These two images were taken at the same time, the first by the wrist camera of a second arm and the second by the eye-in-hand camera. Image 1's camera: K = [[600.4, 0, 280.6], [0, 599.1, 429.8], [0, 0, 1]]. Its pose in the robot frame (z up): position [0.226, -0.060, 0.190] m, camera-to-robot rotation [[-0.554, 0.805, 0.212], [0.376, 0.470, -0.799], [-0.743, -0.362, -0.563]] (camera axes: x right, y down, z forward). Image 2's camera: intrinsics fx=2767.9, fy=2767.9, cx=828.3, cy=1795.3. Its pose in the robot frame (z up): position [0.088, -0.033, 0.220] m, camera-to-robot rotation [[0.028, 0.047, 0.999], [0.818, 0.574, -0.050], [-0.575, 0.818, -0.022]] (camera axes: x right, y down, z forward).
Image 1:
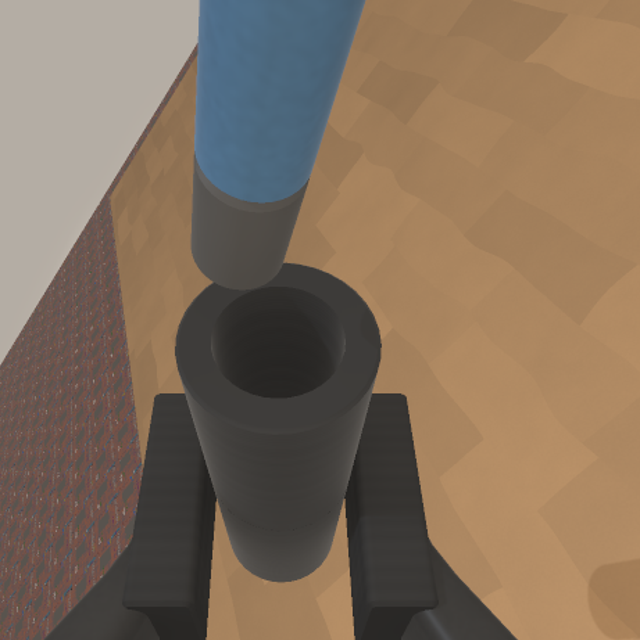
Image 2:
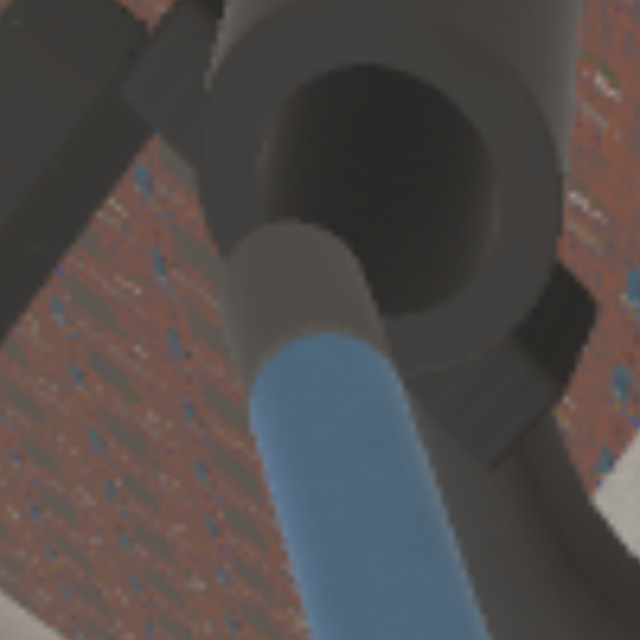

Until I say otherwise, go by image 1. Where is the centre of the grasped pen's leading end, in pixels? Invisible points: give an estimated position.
[237, 254]

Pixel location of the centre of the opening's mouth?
[278, 339]

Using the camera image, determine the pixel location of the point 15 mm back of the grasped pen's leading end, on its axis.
[260, 117]

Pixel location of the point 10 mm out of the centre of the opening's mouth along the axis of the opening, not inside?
[276, 267]

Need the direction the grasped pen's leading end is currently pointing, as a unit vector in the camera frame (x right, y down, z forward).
[-0.16, 0.26, 0.95]

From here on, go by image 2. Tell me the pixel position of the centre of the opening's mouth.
[379, 194]

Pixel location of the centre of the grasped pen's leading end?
[289, 289]

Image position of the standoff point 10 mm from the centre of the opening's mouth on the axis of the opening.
[364, 287]

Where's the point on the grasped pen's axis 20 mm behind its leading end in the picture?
[355, 496]

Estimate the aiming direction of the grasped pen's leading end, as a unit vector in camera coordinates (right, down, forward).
[-0.26, -0.79, 0.55]

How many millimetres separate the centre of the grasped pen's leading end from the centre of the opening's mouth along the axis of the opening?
9 mm

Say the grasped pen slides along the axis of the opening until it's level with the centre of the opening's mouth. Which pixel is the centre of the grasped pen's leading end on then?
[306, 206]

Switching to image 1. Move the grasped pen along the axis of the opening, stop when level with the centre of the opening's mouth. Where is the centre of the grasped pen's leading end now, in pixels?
[243, 319]

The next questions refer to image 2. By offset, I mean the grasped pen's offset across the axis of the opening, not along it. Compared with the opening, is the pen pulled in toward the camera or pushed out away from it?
Pushed out

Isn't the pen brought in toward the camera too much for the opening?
No

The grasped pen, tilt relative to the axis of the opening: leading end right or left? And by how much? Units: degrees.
14 degrees left

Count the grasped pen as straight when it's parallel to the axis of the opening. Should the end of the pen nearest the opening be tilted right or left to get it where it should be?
right

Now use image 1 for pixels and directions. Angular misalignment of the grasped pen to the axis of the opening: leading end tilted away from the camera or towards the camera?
away

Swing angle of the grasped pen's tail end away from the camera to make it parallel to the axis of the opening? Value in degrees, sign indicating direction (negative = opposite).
+11
